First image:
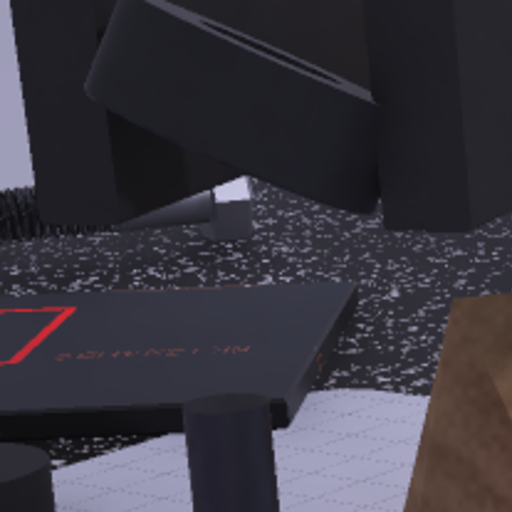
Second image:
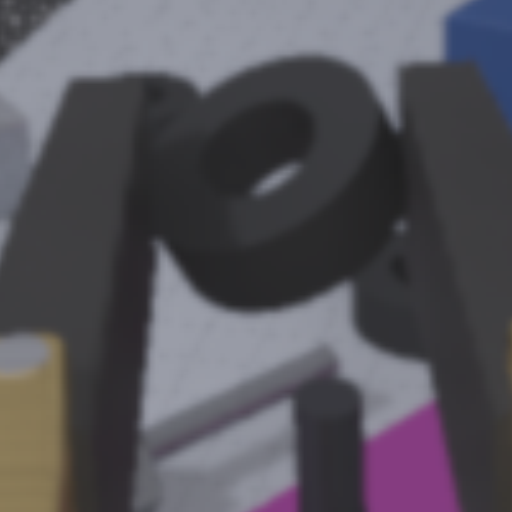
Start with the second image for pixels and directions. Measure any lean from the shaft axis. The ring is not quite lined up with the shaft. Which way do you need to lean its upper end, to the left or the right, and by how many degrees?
To the right, 22°

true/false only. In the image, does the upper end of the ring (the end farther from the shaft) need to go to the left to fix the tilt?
false

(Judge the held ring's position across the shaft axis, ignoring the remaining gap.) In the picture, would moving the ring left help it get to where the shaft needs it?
No

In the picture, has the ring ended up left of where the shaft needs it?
Yes

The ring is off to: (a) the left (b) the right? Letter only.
a

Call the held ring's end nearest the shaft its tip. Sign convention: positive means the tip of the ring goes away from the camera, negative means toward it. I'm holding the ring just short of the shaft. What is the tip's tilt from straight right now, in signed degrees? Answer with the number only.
17

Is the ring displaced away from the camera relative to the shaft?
No

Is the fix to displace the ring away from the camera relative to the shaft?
Yes
